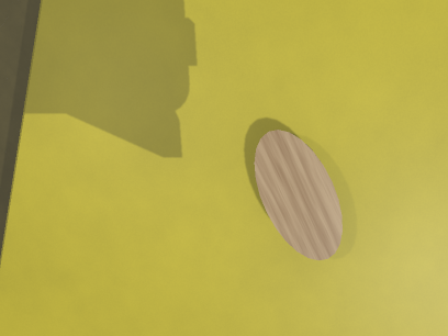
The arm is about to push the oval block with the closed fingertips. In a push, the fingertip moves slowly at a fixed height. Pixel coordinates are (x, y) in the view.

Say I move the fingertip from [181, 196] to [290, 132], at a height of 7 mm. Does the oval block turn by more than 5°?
Yes

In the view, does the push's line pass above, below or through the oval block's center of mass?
Above it

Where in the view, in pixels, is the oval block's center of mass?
[299, 195]

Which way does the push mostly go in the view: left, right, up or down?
right
